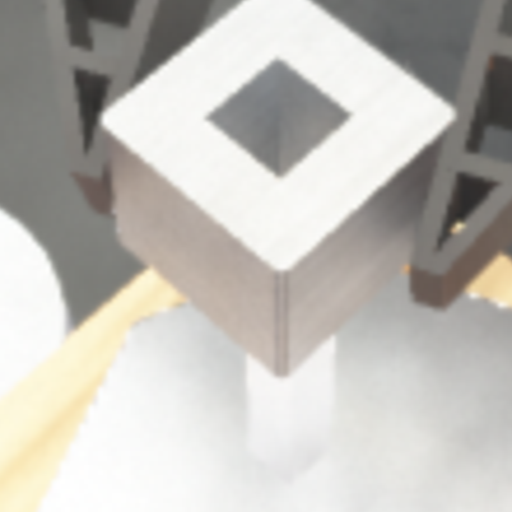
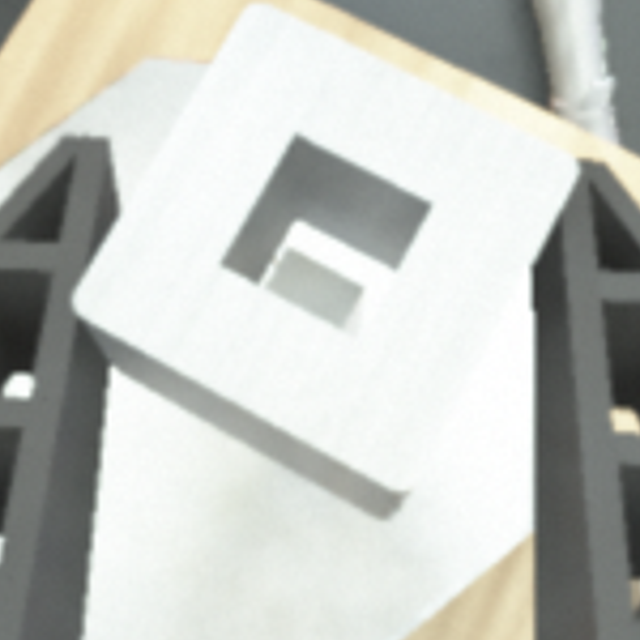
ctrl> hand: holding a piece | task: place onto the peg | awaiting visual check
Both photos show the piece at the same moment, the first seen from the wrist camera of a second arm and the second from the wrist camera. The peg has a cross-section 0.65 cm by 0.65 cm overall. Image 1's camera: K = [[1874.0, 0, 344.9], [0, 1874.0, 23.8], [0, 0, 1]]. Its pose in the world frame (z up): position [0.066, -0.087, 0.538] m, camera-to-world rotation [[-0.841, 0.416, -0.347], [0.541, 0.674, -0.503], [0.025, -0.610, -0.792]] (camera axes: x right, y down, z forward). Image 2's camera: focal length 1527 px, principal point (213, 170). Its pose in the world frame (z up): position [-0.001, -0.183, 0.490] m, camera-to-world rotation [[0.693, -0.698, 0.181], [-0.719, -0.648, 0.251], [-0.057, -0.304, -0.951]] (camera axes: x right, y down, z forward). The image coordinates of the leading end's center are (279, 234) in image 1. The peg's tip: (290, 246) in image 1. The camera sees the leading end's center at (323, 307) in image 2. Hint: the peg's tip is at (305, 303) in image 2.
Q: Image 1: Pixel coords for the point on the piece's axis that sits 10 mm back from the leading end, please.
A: (279, 178)
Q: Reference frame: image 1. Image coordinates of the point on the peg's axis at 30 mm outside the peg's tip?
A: (291, 60)
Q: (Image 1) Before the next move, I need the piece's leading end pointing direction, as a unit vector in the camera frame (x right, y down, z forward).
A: [-0.03, 0.61, 0.79]
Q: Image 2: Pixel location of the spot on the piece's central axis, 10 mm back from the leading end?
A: (324, 274)
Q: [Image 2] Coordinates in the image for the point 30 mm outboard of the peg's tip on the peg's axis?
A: (305, 178)
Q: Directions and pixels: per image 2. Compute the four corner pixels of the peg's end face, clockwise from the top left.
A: (287, 243), (366, 286), (323, 364), (243, 320)
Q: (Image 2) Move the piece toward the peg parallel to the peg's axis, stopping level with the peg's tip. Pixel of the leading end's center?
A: (322, 310)
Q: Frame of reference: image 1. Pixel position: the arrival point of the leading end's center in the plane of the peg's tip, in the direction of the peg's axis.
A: (279, 239)
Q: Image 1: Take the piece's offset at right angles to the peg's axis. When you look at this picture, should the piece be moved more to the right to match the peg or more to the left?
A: right
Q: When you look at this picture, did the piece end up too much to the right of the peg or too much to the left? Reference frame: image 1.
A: left
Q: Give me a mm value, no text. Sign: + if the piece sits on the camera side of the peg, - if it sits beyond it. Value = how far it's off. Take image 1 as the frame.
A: -0.8
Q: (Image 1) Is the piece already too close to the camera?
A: No
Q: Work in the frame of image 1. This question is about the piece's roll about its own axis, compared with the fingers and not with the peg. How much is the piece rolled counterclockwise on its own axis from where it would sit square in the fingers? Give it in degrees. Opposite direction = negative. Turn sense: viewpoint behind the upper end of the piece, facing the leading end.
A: -26
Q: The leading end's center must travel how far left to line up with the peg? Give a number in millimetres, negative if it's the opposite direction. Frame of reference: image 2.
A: 1.2
